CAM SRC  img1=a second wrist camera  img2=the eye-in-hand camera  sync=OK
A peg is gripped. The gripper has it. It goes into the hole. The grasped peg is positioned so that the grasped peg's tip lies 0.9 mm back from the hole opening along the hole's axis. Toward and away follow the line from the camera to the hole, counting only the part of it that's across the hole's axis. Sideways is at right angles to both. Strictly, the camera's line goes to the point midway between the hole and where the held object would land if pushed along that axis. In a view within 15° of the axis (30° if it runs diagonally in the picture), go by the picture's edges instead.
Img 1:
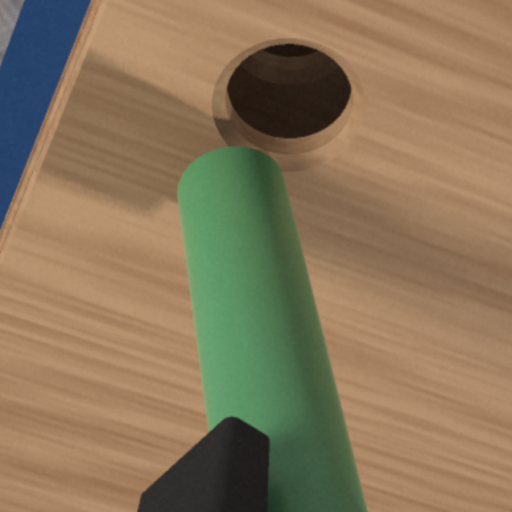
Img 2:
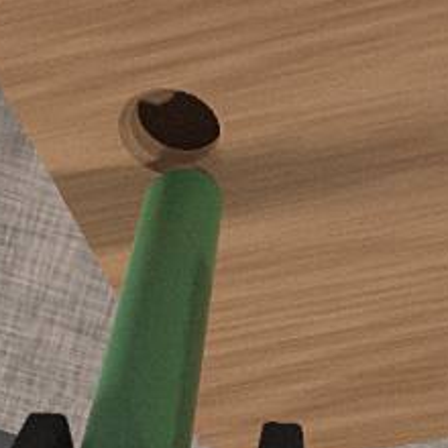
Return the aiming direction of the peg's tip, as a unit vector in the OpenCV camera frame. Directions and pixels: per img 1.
[-0.16, -0.54, 0.82]
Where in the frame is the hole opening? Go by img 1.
(288, 106)
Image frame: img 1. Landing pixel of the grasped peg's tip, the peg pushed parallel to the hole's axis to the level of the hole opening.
(230, 179)
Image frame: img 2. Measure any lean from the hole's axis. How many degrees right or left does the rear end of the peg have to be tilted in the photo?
7° left.
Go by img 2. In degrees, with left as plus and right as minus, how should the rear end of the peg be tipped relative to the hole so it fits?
+7°
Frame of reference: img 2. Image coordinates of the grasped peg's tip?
(185, 196)
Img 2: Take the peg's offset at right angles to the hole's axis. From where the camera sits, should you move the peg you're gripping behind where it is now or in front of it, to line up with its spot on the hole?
In front
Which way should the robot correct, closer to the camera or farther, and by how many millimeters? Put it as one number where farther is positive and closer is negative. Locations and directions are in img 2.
-9 mm
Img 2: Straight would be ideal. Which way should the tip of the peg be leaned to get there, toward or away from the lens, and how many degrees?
Toward the lens, 7°
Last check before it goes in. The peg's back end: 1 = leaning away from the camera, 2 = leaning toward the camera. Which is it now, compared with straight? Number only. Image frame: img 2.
2
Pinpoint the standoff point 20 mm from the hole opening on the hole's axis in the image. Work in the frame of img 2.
(127, 230)
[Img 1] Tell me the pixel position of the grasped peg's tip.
(230, 184)
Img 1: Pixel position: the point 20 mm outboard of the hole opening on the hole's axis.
(287, 219)
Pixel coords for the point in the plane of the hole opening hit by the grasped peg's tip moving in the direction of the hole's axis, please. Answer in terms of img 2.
(187, 192)
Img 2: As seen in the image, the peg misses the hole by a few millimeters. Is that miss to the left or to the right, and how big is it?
To the right, 5 mm
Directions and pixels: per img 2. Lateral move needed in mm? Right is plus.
-5 mm
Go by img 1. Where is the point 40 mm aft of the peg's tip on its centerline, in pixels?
(287, 481)
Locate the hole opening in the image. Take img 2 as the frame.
(172, 132)
